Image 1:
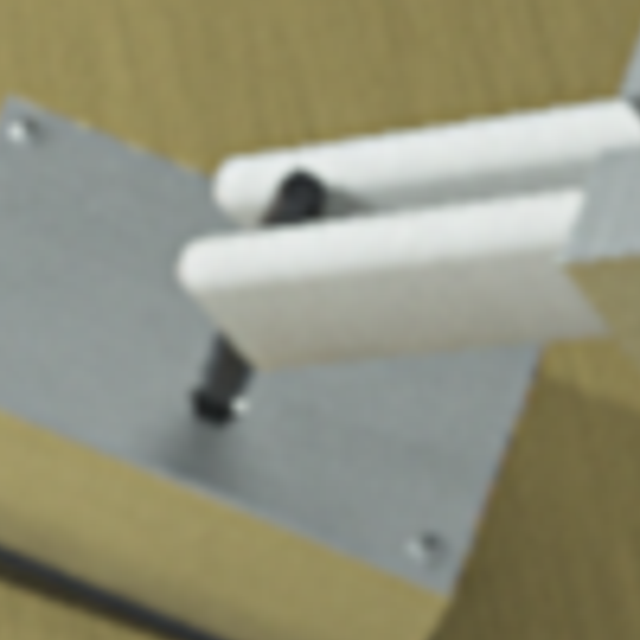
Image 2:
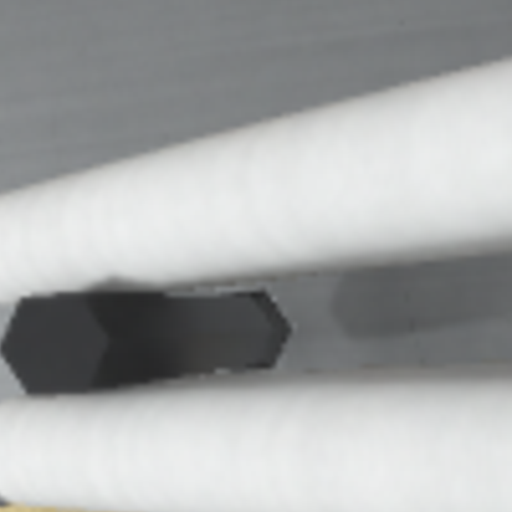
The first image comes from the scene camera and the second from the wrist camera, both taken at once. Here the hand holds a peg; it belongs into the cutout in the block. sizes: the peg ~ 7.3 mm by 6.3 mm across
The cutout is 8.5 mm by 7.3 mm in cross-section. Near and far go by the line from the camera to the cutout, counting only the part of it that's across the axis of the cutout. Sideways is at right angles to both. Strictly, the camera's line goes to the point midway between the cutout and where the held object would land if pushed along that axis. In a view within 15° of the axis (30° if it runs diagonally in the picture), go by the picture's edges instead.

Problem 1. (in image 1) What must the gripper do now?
It's lined up and straight, so push it straight in.
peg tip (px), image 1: [222, 383]
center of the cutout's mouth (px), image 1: [216, 402]
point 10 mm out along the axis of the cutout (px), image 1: [229, 369]
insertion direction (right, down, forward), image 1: [-0.09, 0.47, 0.88]
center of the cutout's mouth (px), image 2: [248, 331]
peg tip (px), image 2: [234, 332]
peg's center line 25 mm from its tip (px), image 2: [168, 336]
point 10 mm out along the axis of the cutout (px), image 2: [225, 333]
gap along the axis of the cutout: 5.6 mm
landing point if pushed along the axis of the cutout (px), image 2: [246, 331]
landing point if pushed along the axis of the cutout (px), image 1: [215, 402]
